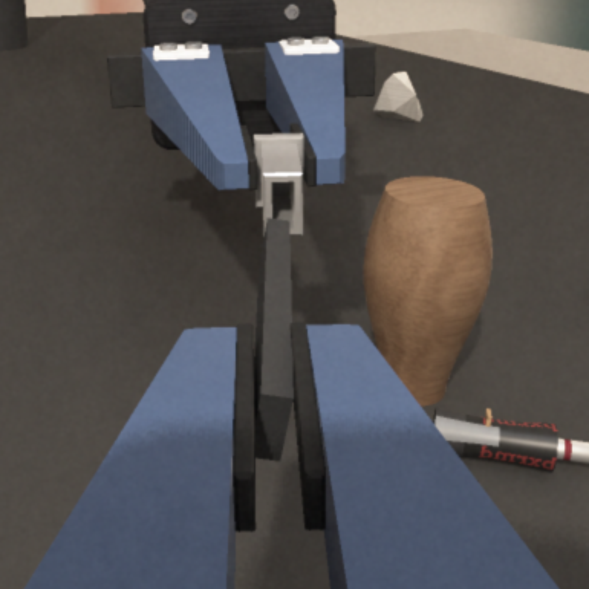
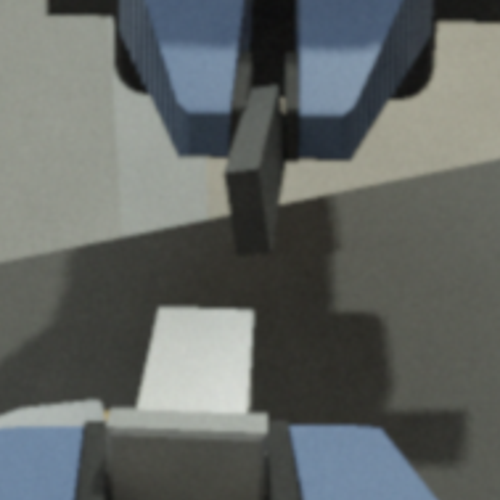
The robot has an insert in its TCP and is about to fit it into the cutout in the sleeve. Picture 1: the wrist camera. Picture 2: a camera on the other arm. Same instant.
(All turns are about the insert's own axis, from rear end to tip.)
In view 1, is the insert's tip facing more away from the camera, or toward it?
Away
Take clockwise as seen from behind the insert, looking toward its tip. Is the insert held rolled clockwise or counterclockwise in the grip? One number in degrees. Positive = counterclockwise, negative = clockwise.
-10
